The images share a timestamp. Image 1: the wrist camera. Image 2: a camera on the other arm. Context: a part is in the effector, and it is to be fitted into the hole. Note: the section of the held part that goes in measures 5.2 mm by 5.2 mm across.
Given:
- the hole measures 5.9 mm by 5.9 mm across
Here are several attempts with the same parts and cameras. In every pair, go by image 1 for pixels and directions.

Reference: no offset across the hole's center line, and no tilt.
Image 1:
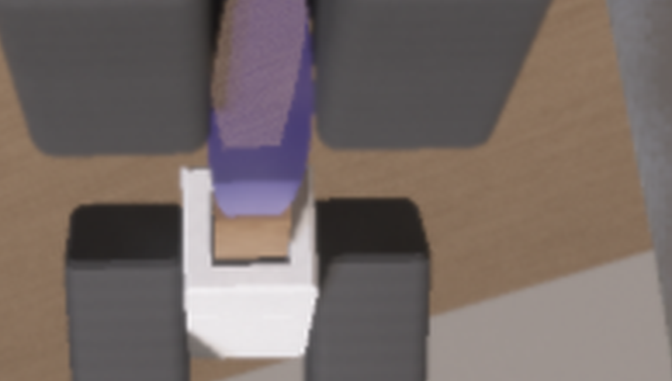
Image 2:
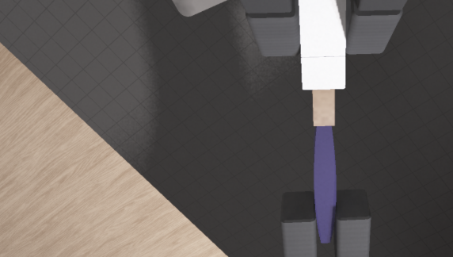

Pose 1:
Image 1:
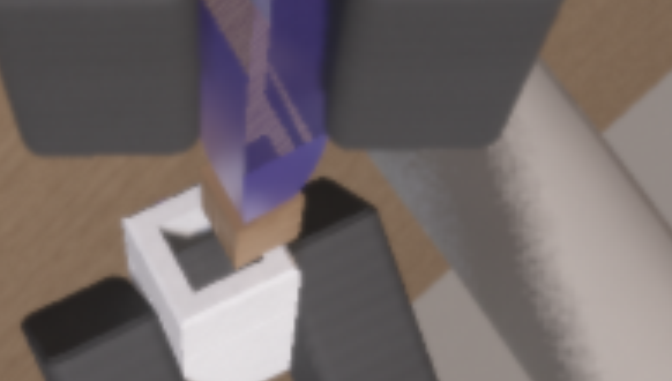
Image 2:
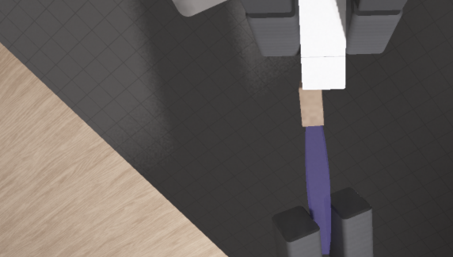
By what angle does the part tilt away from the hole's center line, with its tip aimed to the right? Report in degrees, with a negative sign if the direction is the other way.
0
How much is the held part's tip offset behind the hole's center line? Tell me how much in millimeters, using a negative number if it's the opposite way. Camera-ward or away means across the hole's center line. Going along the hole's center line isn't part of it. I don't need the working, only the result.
1.4
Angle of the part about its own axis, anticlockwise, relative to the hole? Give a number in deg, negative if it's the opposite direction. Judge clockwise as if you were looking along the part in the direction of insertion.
2
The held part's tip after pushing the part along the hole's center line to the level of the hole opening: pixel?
[249, 226]

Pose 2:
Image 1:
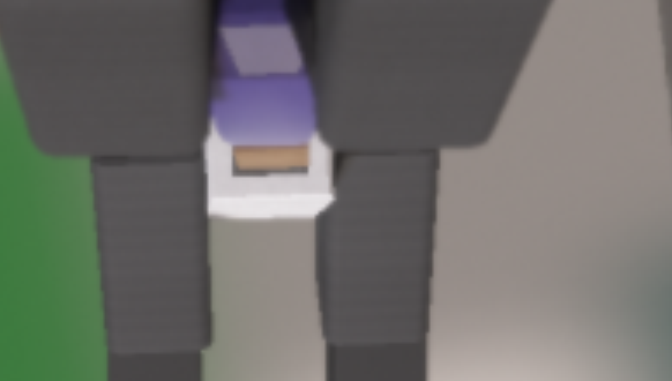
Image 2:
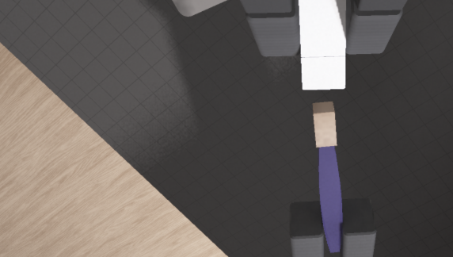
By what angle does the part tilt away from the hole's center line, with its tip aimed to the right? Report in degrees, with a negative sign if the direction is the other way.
3
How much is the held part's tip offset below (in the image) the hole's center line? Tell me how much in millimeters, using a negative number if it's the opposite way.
0.3
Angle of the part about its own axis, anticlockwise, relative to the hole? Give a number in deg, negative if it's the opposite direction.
-1
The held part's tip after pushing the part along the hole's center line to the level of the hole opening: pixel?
[269, 142]

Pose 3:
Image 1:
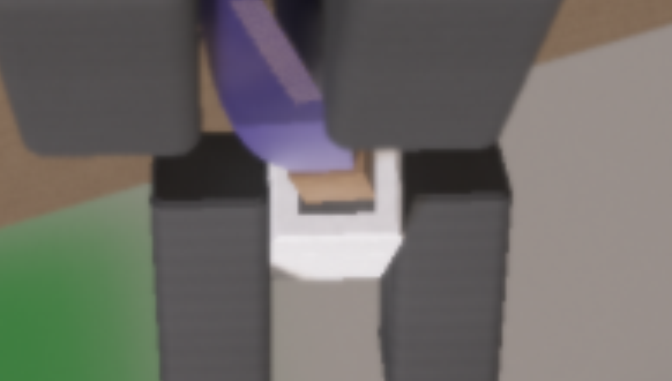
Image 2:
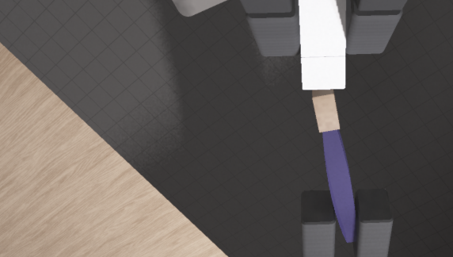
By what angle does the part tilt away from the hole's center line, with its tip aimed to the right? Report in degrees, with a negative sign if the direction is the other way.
9
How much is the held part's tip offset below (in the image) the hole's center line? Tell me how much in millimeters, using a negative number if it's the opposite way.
-0.2
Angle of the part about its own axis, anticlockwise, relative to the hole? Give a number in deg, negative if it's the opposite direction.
0
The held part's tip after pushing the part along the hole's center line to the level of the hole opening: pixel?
[338, 173]
